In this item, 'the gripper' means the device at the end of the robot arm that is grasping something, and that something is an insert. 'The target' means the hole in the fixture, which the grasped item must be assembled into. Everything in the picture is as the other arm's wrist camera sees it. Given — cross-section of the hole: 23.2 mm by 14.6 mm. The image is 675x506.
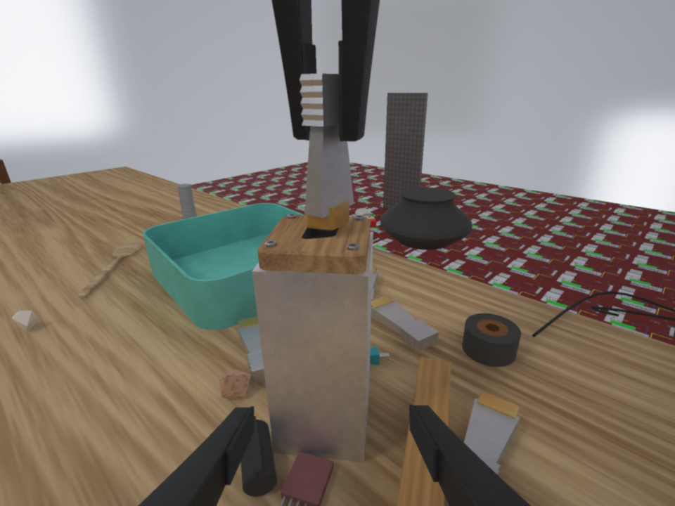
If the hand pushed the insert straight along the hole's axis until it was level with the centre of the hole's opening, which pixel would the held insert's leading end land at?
(330, 231)

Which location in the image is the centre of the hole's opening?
(321, 230)

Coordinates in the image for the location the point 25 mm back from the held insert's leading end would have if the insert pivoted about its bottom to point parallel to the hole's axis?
(329, 166)

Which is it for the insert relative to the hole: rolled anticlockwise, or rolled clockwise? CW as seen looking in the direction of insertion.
Clockwise

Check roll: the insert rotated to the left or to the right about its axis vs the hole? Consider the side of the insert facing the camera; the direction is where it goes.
Left

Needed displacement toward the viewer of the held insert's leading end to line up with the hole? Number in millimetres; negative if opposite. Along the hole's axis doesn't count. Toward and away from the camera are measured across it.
-2

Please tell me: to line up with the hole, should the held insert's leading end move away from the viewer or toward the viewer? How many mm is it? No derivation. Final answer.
2 mm away

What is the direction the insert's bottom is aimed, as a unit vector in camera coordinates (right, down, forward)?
[0.01, 0.91, 0.41]

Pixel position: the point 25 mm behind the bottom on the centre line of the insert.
(329, 166)

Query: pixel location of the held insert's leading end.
(330, 223)

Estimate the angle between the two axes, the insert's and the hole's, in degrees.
0
